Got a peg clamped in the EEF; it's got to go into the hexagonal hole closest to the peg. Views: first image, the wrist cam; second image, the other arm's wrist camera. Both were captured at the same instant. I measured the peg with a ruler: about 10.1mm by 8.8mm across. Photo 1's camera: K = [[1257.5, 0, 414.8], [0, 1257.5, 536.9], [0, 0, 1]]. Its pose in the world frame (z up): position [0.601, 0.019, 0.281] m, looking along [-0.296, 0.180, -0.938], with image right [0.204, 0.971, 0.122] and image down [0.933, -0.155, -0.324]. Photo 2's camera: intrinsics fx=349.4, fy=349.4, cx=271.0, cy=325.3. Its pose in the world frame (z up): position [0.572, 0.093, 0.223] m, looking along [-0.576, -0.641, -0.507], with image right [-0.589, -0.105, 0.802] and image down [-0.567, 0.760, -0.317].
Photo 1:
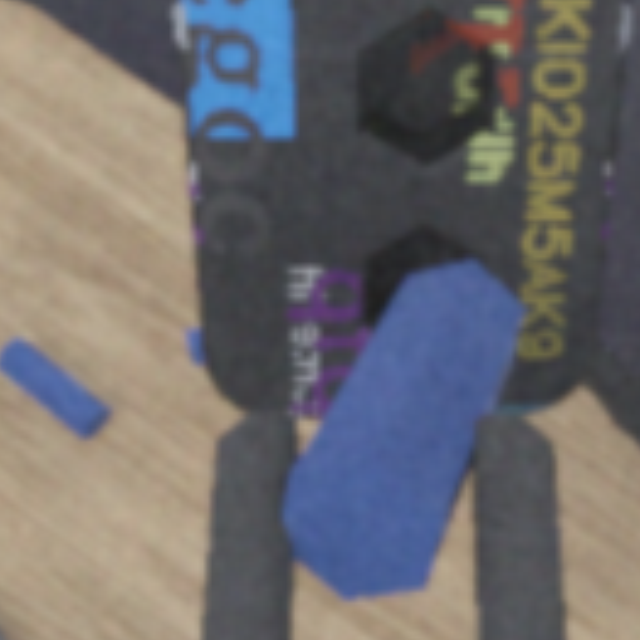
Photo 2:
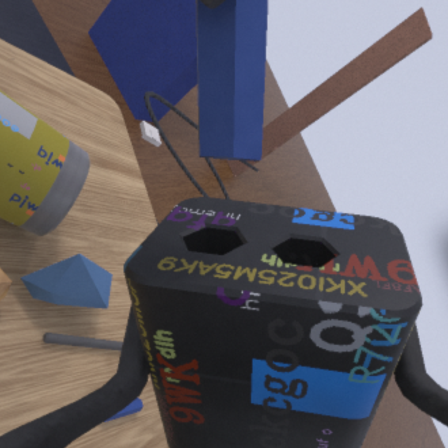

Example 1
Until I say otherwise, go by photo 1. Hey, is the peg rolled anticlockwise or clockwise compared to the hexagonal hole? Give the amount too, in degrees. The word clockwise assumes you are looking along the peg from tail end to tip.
10° clockwise

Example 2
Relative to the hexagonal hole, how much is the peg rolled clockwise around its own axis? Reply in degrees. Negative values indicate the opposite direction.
10

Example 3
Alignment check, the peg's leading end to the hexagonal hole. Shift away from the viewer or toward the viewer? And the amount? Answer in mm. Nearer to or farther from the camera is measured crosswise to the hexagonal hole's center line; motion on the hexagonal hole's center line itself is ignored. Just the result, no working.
3 mm away

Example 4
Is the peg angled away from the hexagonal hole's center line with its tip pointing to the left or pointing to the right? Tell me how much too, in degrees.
18° right

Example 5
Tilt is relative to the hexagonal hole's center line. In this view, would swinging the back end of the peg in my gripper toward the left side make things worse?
Yes

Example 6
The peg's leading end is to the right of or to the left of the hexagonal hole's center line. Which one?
right

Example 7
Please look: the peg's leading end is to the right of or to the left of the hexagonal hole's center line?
right
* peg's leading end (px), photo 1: (459, 322)
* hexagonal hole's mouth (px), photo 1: (424, 296)
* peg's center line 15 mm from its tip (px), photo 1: (411, 422)
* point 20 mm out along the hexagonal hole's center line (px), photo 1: (448, 404)
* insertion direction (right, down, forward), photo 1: [-0.08, -0.54, 0.84]
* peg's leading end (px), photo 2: (229, 158)
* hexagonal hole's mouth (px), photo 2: (213, 238)
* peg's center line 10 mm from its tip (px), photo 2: (230, 78)
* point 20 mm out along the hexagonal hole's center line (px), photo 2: (205, 108)
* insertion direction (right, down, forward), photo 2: [-0.06, 0.75, 0.66]
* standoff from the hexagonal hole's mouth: 14 mm
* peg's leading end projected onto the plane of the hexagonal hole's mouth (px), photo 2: (231, 243)
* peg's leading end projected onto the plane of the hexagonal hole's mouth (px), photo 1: (441, 254)
